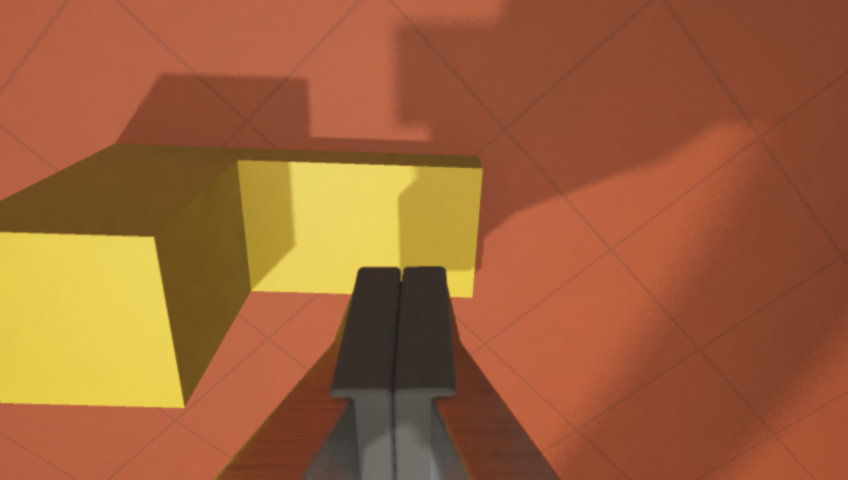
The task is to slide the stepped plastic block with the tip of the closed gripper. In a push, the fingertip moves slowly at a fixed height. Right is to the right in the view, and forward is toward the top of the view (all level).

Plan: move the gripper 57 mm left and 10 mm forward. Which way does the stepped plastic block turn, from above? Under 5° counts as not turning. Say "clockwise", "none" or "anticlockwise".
none
